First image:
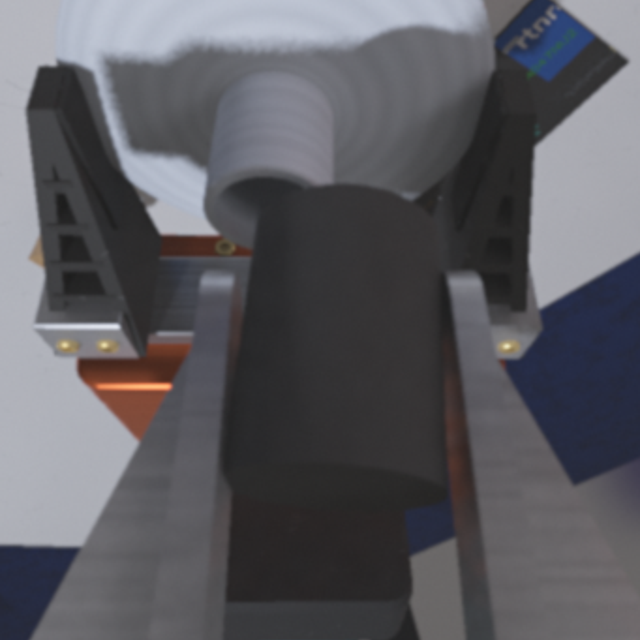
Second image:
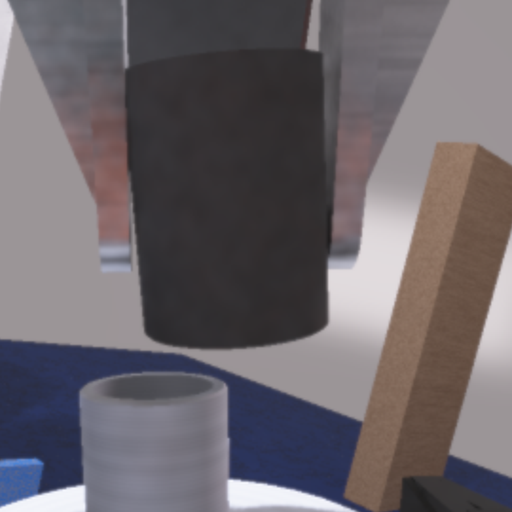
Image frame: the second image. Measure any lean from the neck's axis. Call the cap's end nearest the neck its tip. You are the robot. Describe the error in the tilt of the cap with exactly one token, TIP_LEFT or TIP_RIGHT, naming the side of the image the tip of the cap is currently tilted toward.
TIP_RIGHT
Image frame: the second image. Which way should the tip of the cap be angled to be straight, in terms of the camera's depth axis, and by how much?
Toward the camera, 6°
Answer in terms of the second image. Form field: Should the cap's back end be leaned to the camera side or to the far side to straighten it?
The back end should be leaned 6° to the far side.
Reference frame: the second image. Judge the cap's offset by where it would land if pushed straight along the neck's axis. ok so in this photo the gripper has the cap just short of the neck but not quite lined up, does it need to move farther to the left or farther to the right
farther to the left
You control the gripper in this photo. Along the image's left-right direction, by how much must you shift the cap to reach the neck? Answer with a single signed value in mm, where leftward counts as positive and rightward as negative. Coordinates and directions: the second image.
+10.0 mm
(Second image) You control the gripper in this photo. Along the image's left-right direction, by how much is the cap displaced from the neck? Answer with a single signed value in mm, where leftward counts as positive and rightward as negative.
-10.0 mm
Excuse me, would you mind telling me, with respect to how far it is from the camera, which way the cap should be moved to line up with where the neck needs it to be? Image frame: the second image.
Nearer the camera
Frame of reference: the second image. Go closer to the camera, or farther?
Closer.
